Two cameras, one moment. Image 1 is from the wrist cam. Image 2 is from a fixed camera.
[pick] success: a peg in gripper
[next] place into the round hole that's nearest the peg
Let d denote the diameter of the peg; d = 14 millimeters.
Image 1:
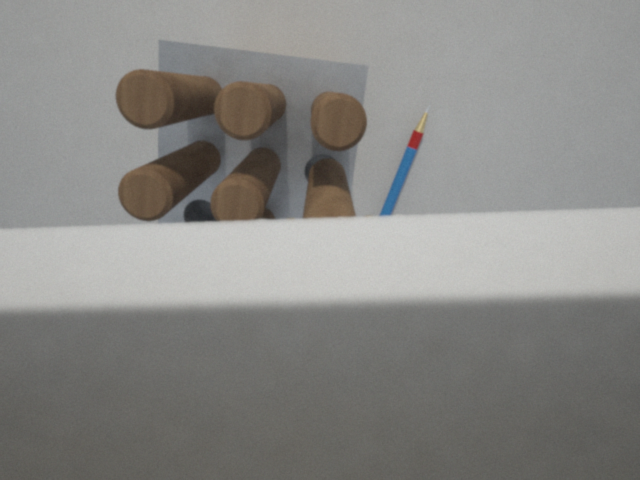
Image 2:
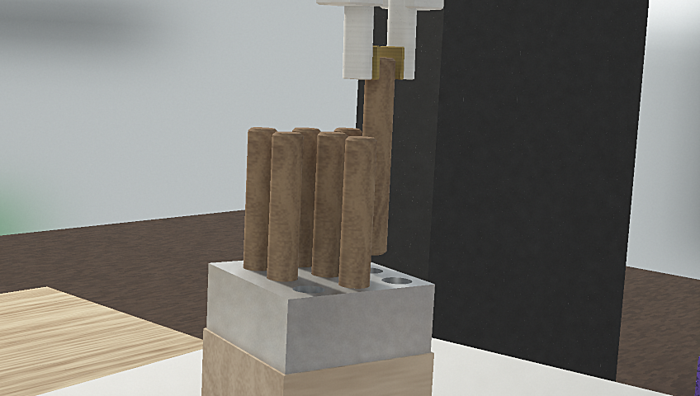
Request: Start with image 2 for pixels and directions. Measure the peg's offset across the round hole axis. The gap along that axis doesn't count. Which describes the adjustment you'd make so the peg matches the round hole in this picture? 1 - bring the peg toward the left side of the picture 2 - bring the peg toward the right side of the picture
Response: 1
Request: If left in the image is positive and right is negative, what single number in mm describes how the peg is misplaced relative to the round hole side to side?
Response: -1 mm
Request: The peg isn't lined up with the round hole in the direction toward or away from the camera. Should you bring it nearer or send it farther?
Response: Nearer
